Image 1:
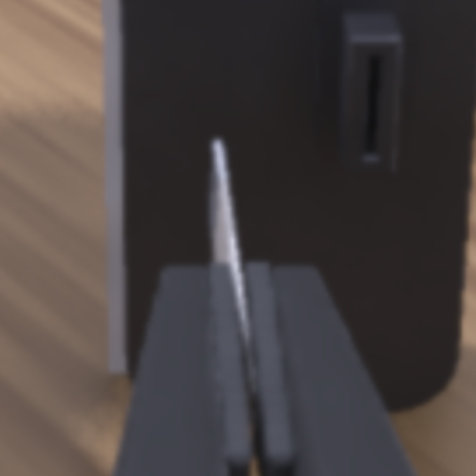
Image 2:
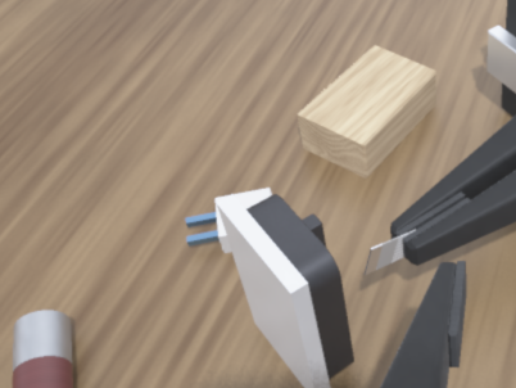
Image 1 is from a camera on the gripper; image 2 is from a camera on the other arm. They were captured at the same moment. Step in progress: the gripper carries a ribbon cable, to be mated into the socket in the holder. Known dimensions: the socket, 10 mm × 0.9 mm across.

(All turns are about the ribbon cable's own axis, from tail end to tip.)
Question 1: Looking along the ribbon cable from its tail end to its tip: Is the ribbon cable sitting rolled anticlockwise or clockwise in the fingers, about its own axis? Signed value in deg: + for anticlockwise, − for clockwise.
-1
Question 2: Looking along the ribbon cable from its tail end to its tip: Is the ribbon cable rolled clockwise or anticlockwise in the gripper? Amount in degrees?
clockwise, 1°
